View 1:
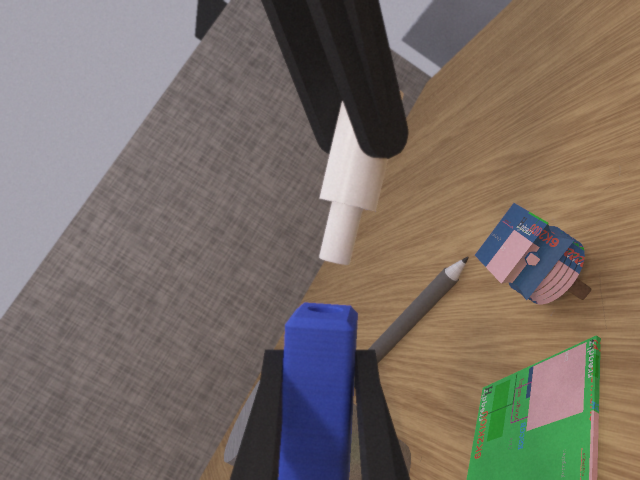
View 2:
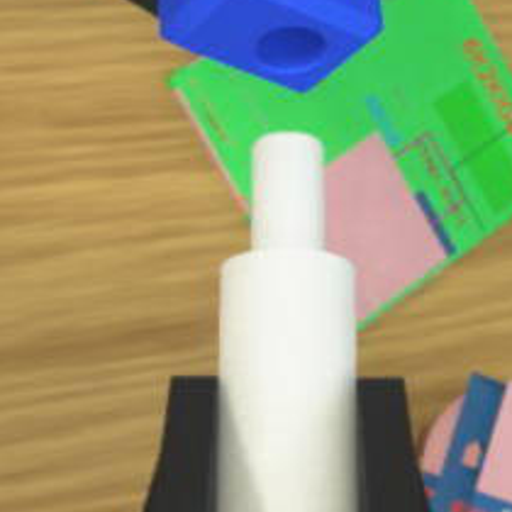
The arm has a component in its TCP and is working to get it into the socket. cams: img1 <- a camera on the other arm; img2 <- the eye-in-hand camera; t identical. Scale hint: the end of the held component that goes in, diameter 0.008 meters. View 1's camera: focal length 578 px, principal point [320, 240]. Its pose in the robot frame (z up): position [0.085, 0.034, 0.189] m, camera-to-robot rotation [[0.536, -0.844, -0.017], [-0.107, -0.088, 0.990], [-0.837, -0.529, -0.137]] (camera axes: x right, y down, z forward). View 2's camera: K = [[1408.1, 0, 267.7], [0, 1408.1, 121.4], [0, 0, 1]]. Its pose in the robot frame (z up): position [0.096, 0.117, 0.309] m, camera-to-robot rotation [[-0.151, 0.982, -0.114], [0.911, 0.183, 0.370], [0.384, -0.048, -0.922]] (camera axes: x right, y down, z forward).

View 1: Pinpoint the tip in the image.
[334, 261]
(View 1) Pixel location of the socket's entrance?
[325, 308]
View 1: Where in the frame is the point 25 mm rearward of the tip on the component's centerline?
[356, 165]
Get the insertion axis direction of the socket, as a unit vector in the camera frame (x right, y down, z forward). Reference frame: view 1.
[-0.05, 1.00, 0.08]
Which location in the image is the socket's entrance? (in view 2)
[290, 51]
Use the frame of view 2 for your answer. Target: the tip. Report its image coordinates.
[287, 145]
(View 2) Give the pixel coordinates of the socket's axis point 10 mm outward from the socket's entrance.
[296, 121]
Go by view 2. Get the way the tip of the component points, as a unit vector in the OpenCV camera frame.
[0.01, -0.91, 0.41]
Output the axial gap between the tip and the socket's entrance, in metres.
0.0125 m
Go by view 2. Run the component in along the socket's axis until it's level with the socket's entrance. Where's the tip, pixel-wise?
[280, 57]
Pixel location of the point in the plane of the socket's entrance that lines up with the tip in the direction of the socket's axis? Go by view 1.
[331, 309]
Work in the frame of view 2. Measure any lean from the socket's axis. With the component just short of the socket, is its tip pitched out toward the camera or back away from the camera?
Out toward the camera
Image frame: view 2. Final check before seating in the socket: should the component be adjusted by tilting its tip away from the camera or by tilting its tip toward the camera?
It should be adjusted by tilting its tip 10° away from the camera.
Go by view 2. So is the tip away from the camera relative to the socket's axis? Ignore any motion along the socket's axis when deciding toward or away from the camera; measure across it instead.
yes
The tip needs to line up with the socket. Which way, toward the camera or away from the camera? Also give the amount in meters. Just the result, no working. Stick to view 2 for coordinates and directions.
toward, 0.0012 m
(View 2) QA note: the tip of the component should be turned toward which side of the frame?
Left
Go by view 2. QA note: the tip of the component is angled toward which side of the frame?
Right
